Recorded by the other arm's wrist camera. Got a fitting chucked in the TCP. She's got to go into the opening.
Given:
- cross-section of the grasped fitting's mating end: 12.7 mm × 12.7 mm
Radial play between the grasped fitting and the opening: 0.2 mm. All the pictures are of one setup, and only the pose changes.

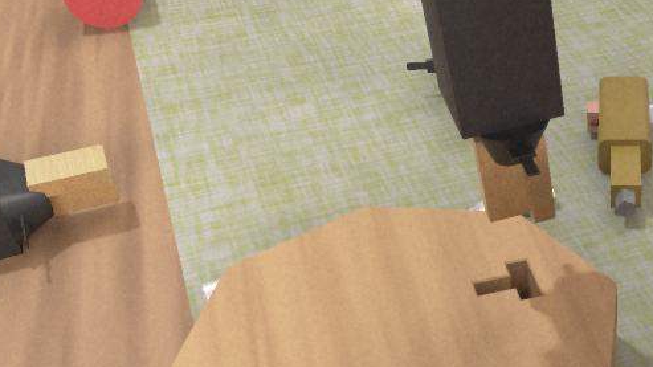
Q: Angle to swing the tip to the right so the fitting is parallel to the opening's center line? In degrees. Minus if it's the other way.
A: -5
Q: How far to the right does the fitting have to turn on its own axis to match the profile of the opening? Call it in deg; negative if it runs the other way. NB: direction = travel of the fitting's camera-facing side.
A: 0
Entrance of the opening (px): (505, 282)
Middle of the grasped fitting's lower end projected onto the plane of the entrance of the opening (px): (522, 282)

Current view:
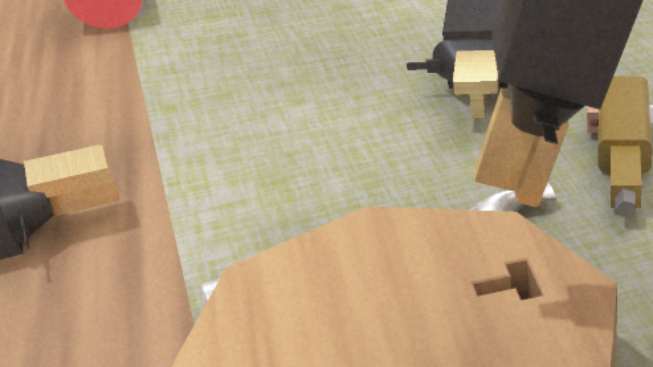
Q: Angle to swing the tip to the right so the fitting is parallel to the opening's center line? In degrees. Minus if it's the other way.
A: 21
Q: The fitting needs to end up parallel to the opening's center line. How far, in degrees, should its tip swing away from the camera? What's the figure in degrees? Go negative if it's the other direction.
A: 4
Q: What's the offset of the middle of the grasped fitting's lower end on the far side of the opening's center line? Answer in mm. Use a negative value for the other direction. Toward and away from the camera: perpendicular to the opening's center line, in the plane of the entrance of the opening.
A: -2
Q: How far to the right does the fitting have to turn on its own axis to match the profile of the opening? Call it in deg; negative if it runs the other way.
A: 11
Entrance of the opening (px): (505, 282)
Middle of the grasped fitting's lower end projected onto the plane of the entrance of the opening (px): (512, 286)

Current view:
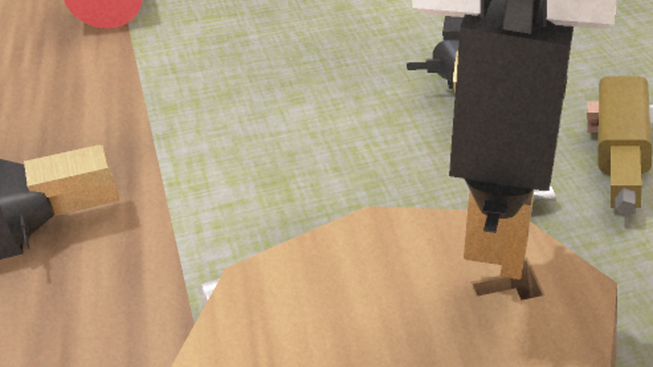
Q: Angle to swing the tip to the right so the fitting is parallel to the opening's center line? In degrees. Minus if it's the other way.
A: 9
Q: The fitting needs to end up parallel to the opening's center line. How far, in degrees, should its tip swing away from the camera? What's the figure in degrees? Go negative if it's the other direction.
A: 2
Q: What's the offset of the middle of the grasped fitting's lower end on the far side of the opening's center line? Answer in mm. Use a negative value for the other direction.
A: 2
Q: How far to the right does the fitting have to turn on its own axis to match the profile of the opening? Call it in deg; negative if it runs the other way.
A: 22
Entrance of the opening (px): (505, 282)
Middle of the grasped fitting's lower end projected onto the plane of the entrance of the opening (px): (496, 278)

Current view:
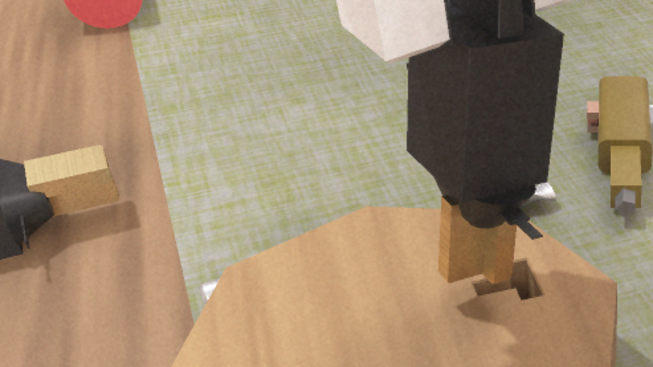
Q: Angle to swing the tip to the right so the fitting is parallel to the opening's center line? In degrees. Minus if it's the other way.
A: 8
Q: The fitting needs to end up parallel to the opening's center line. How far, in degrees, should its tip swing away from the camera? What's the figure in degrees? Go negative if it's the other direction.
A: 3
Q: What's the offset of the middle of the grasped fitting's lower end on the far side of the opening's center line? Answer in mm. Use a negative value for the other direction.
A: -3
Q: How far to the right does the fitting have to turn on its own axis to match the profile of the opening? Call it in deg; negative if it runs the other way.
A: -17
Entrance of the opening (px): (505, 282)
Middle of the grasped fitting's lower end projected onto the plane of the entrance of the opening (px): (472, 294)

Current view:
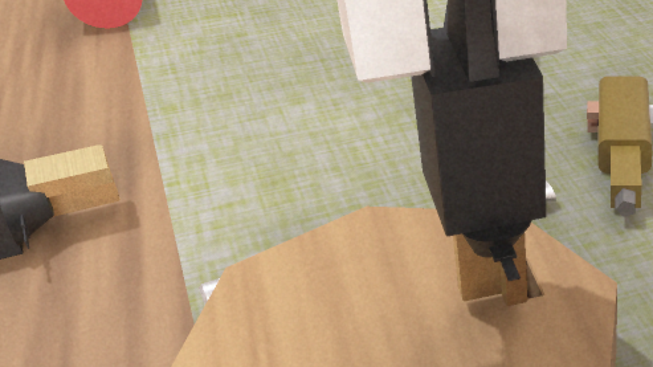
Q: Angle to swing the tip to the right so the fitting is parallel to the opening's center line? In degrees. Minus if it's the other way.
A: 1
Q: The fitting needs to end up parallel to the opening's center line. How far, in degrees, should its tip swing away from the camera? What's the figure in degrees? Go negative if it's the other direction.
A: -3
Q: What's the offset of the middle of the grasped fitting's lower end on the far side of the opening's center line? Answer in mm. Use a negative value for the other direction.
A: -6
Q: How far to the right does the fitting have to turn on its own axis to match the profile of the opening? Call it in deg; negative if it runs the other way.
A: 0
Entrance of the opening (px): (505, 282)
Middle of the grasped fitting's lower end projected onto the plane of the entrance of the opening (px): (491, 300)

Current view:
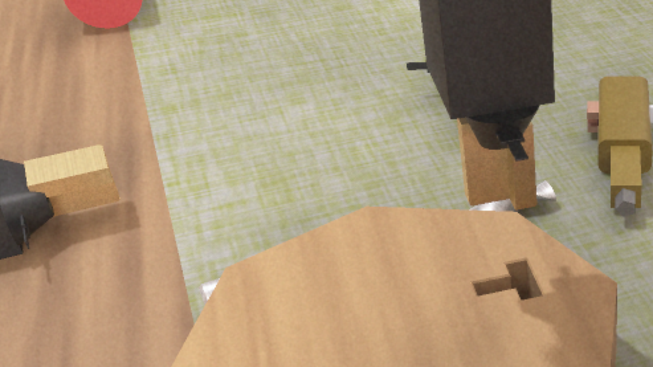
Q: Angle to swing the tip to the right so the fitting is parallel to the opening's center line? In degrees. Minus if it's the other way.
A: 0
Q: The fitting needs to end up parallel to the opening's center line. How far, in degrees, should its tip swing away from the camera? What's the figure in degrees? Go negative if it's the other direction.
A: 0
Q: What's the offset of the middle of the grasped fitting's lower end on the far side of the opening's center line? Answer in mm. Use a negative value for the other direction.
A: 0
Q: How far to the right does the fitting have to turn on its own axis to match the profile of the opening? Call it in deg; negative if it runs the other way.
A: 0
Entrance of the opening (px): (505, 282)
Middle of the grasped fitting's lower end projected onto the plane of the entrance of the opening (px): (505, 282)

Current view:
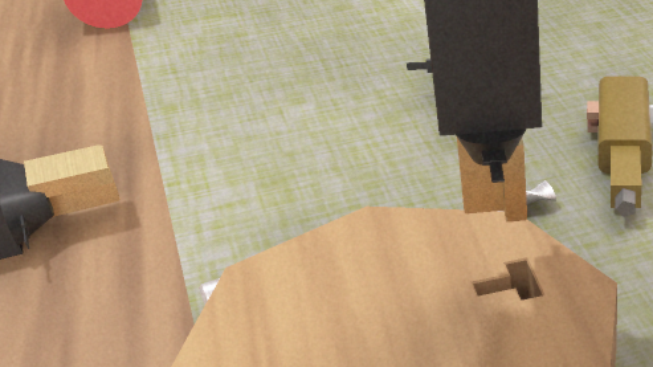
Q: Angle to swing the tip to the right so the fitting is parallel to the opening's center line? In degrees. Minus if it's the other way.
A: 0
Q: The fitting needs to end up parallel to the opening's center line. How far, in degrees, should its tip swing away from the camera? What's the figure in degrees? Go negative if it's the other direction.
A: -2
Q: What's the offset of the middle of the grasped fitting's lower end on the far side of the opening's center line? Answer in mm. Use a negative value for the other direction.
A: 6
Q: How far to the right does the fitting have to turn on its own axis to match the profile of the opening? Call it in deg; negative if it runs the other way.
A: 9
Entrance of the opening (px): (505, 282)
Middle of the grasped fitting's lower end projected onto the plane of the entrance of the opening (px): (498, 264)

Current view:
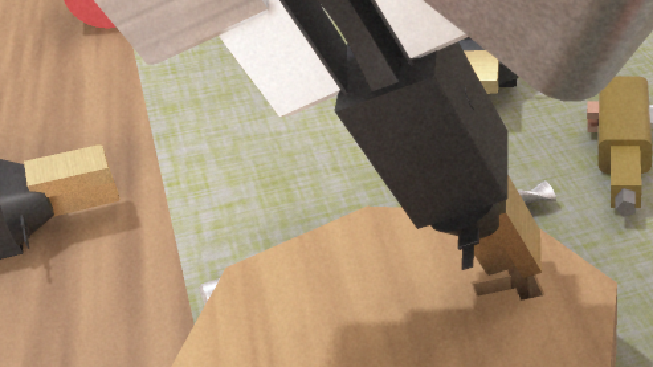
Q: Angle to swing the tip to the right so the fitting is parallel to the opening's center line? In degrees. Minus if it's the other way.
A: -21
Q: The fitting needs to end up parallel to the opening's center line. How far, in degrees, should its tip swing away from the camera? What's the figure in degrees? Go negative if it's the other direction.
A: -6
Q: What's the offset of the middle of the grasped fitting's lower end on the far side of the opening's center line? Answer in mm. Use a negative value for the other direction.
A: 2
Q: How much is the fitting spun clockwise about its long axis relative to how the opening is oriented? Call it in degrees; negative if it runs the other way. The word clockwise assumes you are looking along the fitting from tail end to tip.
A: 17
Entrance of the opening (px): (505, 282)
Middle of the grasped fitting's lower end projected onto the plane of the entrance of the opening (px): (516, 274)
